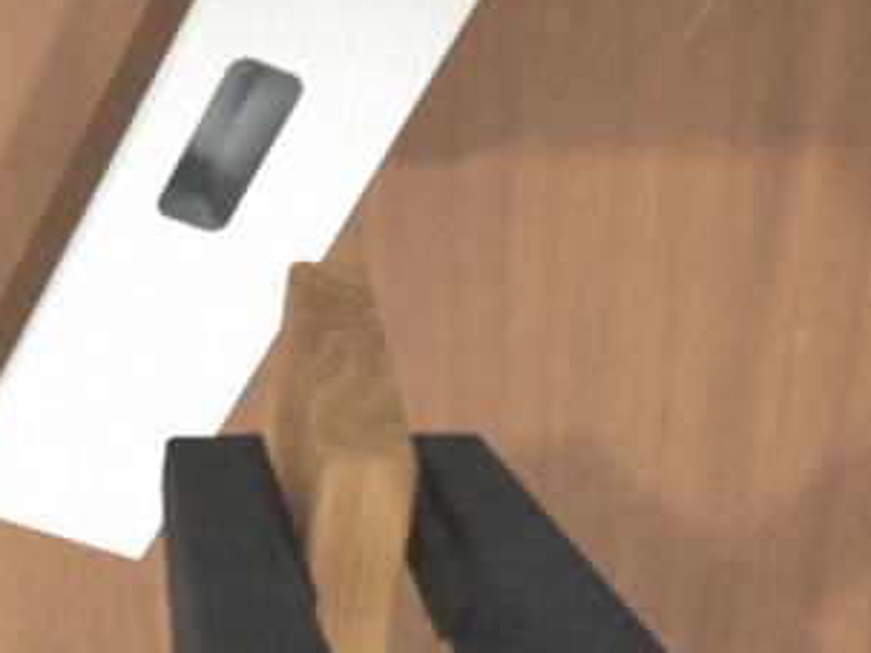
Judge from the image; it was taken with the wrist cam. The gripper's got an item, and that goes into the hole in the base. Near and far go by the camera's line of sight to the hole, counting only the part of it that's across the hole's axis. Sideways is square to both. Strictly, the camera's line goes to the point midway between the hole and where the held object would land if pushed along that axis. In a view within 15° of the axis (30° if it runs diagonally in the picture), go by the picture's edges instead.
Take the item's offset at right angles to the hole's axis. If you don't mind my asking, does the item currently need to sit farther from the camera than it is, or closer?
closer

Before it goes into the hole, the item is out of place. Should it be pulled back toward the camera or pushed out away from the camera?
Pulled back

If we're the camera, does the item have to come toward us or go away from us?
toward us

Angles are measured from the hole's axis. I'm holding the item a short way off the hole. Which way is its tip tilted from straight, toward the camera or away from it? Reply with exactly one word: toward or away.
away

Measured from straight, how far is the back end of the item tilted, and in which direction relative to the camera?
8°, toward the camera

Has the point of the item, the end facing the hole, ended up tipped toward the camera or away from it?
Away from it

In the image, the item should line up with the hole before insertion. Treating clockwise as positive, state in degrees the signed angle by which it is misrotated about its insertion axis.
-21°

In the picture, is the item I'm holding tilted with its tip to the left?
No
